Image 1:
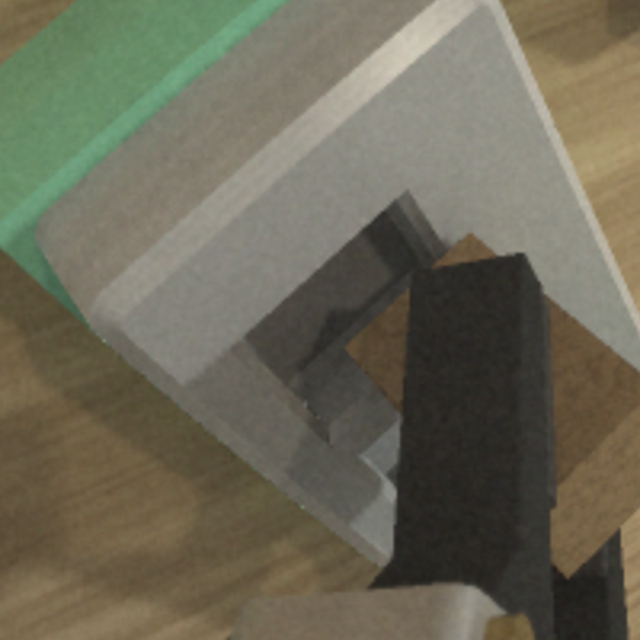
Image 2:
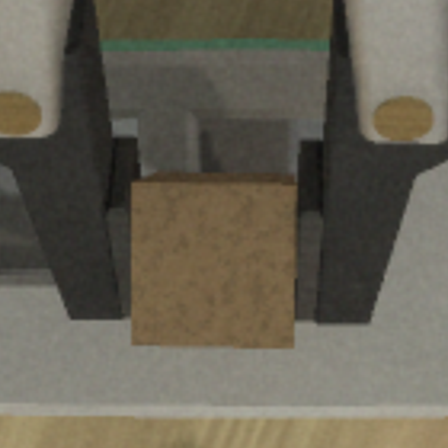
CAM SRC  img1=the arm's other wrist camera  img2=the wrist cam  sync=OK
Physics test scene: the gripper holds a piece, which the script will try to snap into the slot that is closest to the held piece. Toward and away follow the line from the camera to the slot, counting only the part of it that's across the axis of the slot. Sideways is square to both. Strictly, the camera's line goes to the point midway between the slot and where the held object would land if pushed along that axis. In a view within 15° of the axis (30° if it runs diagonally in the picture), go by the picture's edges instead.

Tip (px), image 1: (435, 330)
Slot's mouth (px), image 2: (276, 198)
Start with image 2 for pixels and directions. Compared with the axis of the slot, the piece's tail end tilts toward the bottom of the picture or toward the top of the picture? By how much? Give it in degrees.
Down, 1°
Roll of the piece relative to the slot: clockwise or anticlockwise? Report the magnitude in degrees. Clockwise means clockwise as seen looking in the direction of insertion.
Clockwise, 1°
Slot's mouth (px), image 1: (365, 326)
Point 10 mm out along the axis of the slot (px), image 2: (276, 203)
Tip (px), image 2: (225, 240)
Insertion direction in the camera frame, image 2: [-0.02, -0.12, 0.99]
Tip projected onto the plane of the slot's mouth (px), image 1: (426, 321)
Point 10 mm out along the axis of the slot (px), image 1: (435, 396)
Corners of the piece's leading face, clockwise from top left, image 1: (343, 347), (469, 231), (516, 314), (404, 419)
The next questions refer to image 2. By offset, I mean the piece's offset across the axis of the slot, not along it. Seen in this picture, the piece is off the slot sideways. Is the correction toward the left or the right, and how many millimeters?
Toward the right, 5.4 mm
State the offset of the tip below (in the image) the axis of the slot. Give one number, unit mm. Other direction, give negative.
+4.5
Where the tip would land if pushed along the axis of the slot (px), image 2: (225, 239)
